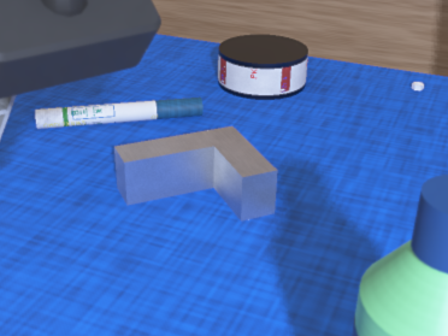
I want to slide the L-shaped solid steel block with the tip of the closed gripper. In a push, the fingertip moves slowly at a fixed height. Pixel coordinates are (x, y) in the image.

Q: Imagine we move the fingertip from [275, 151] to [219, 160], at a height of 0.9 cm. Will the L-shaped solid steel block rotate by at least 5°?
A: Yes.

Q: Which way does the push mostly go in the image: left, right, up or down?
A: left
